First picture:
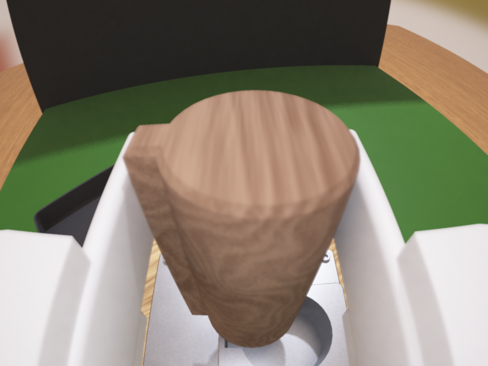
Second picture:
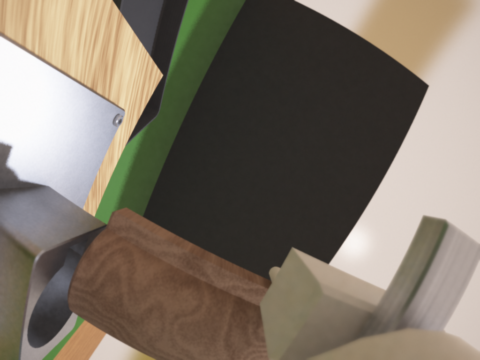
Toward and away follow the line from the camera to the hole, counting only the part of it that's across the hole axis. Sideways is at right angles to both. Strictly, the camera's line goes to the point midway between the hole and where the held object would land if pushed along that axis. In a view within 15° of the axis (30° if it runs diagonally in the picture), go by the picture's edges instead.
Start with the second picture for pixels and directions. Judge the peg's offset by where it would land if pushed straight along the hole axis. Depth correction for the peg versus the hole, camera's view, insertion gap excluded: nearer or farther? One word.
nearer

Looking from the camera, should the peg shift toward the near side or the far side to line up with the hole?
Near side

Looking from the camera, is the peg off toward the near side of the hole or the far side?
Far side

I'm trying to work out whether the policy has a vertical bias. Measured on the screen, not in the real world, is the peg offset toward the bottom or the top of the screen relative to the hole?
Top

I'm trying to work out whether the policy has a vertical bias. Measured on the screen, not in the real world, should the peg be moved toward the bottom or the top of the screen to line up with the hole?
Bottom
